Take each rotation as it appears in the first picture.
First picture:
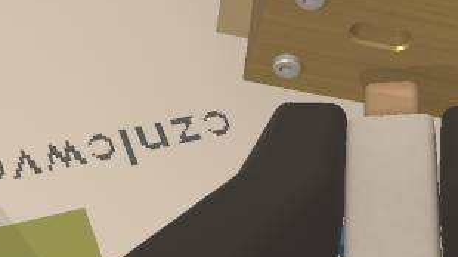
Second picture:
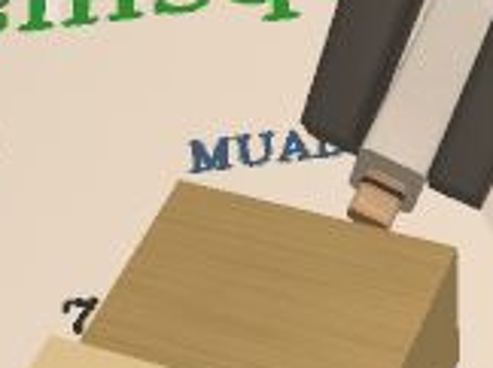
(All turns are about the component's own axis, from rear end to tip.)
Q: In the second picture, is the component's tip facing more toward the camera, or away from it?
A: toward

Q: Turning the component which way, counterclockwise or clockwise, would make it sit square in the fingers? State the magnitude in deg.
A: clockwise, 5 degrees
